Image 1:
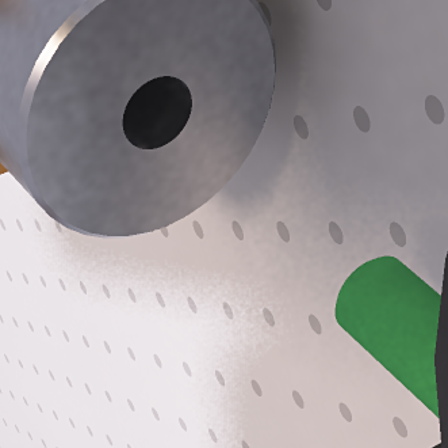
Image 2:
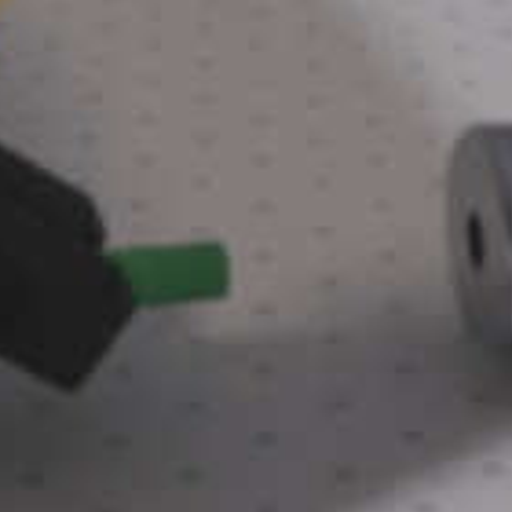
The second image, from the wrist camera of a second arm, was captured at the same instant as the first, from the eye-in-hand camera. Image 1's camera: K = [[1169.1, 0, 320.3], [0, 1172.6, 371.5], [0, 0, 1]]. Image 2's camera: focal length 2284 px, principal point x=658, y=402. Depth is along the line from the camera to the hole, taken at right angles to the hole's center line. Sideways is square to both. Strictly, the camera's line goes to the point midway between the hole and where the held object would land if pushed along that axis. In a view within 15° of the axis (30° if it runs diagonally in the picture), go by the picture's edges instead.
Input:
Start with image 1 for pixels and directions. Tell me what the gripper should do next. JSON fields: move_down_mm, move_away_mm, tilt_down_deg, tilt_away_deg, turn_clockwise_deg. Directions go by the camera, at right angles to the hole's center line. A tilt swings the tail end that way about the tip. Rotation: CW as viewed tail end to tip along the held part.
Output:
{"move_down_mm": 0.4, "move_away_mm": -0.3, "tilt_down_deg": 0, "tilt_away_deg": 0, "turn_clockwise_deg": 0}
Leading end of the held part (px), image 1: x=365, y=289
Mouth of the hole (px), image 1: x=157, y=113
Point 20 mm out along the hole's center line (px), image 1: x=353, y=290
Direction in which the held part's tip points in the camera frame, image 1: [-0.60, -0.59, 0.54]
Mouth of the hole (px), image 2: x=475, y=240
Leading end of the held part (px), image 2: x=225, y=269
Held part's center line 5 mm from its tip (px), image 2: x=161, y=275
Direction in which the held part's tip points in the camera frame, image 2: [0.93, -0.11, 0.34]
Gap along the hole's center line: 20 mm
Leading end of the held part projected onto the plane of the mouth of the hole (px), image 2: x=475, y=246
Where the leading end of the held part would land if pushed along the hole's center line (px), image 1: x=165, y=110
